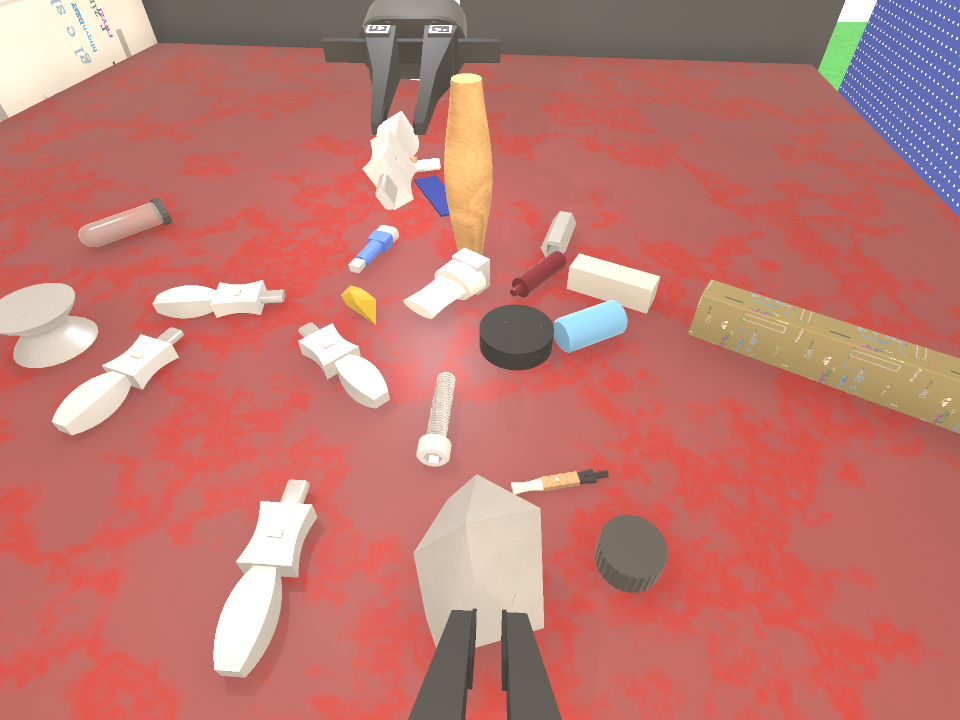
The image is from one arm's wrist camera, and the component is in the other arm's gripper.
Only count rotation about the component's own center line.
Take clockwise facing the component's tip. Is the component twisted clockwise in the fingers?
No
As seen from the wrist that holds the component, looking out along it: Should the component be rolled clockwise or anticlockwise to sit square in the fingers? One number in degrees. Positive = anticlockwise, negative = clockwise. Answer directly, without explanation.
30
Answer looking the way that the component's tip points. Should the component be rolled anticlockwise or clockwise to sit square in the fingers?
Anticlockwise
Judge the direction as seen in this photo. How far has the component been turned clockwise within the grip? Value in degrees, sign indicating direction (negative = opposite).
-30
